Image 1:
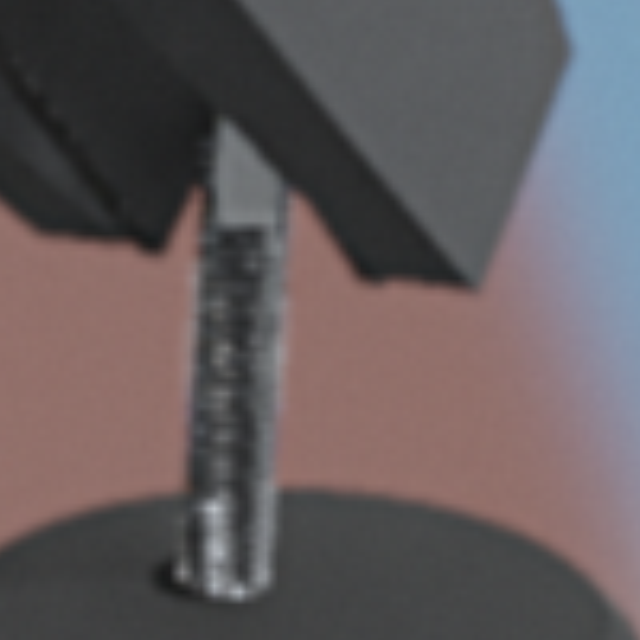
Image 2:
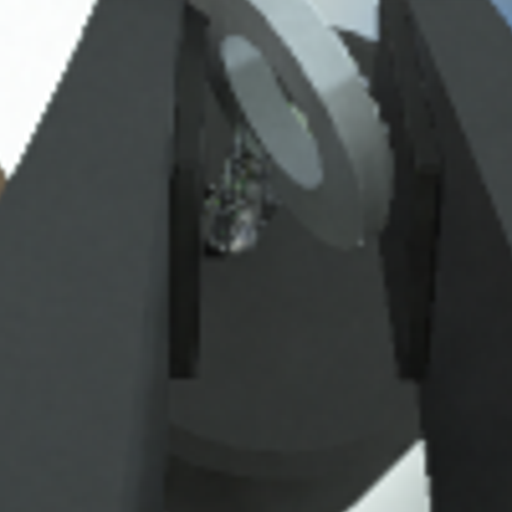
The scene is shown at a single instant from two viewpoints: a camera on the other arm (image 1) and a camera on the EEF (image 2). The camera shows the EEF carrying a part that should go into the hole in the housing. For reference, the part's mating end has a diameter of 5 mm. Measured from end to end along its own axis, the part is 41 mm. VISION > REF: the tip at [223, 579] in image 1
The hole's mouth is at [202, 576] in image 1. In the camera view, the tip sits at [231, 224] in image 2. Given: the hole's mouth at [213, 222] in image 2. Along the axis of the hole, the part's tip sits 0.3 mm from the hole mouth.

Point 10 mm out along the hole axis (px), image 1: [202, 403]
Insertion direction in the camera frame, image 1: [0.00, 0.93, 0.37]
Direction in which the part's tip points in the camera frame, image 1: [-0.05, 0.91, 0.41]
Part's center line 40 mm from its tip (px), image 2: [314, 50]
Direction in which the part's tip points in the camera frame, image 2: [-0.11, 0.45, 0.89]
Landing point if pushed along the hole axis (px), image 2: [231, 225]
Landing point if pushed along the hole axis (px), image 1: [223, 584]
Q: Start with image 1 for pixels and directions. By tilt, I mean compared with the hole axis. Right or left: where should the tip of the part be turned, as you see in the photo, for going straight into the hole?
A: right
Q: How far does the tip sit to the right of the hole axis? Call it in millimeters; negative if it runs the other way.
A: 1.1
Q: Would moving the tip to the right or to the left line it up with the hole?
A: Left
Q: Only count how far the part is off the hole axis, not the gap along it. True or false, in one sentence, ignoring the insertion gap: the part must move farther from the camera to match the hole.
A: True, it must move farther from the camera.
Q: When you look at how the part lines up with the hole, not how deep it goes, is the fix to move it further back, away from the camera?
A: Yes
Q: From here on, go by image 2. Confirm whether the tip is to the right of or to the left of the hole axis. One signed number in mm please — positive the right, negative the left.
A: 1.5
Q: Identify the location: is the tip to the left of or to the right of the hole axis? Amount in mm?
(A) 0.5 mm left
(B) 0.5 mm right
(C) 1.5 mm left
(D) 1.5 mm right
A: D
